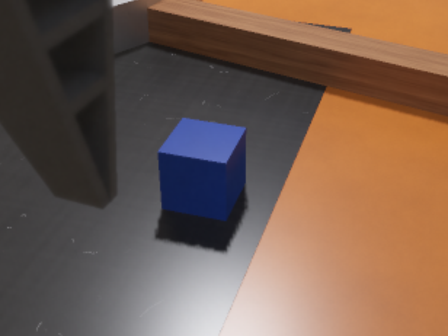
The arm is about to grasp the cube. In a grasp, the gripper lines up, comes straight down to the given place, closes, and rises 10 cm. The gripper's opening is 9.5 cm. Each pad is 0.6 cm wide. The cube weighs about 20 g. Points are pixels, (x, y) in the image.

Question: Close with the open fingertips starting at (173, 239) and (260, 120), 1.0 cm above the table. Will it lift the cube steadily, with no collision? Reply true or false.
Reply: true
